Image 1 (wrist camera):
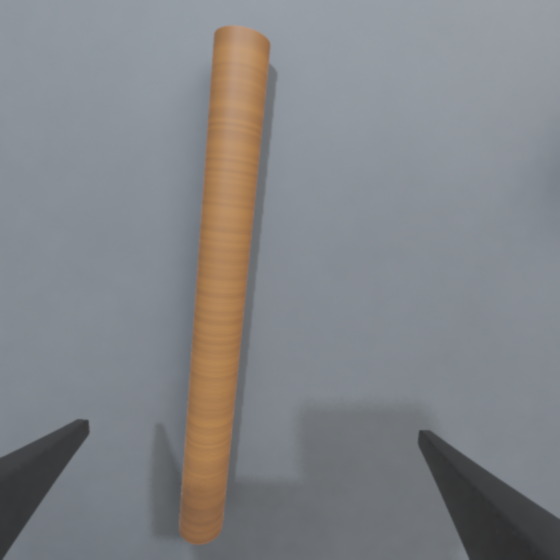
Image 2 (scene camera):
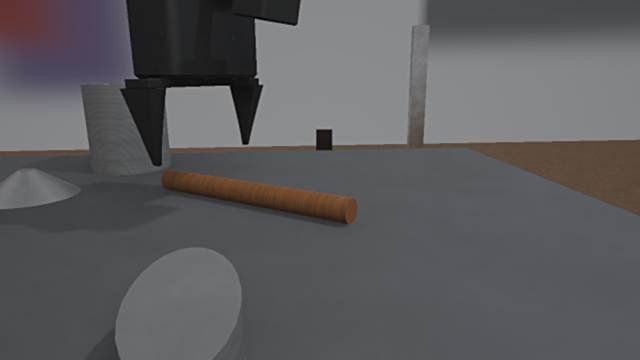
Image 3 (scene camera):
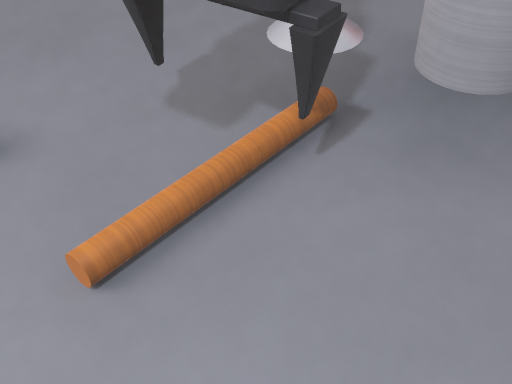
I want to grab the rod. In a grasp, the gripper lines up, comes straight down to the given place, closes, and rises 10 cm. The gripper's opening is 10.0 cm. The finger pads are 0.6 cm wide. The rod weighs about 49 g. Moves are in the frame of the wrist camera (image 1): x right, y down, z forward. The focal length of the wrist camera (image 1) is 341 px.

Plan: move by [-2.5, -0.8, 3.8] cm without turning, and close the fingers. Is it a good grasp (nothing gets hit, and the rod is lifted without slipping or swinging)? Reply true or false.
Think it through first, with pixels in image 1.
Open fingertips: [81, 368] and [321, 375]
Their height above the table: 0.5 cm
Way in: clear.
The fingers overlap it by 1.4 cm from their tips.
Width at the pads: 1.9 cm
Once gripped, the pads press on it about 5° from head-on.
Weight: about 49 g
Center of mass: [219, 315], 2.6 cm horizontally from the middle of where it's gripped
The pads can hold that.
Answer: true
